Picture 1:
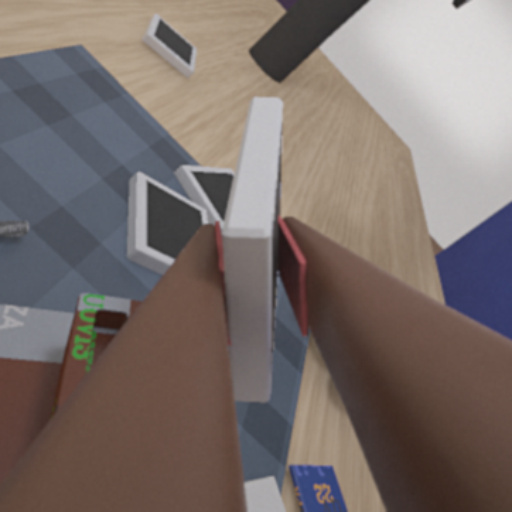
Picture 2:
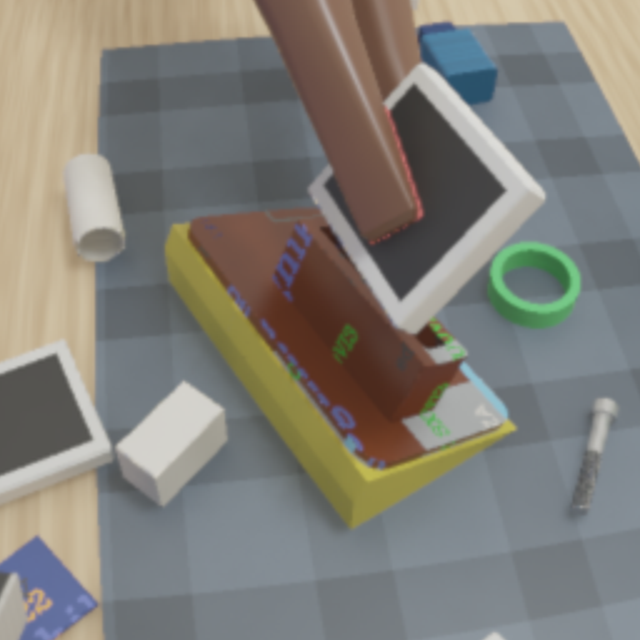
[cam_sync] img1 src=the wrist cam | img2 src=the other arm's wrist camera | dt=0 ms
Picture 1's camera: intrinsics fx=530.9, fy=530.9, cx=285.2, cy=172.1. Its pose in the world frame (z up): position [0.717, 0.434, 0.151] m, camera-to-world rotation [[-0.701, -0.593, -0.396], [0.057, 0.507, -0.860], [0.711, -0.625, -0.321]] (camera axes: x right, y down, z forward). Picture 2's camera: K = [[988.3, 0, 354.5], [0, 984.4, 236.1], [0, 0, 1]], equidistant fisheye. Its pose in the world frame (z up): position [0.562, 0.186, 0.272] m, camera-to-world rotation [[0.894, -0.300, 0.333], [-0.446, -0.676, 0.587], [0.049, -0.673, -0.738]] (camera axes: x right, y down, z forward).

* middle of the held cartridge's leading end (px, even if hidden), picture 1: [260, 307]
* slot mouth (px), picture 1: [100, 402]
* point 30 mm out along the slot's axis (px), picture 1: [127, 324]
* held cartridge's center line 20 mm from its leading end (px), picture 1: [259, 248]
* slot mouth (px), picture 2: [380, 284]
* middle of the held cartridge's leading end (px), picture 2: [356, 258]
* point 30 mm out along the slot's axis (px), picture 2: [421, 206]
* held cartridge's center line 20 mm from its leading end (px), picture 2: [407, 203]
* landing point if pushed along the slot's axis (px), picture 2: [320, 330]
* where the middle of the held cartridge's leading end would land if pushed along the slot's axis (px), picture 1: [228, 367]
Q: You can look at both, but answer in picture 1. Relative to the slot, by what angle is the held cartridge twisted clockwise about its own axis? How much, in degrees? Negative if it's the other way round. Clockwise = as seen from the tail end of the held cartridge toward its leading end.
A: +12
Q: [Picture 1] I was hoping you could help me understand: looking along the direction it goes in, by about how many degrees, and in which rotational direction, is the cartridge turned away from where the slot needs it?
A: 12° clockwise
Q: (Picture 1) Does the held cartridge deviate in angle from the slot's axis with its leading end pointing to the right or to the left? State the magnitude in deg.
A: 21° right
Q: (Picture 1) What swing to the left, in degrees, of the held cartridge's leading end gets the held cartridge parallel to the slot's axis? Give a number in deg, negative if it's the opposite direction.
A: +21
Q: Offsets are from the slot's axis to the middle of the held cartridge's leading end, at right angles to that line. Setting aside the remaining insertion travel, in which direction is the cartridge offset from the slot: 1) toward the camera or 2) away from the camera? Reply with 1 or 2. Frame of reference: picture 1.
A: 2
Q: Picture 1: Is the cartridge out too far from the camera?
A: Yes
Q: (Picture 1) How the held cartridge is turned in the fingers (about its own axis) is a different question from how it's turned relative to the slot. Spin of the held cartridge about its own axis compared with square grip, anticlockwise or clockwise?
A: clockwise
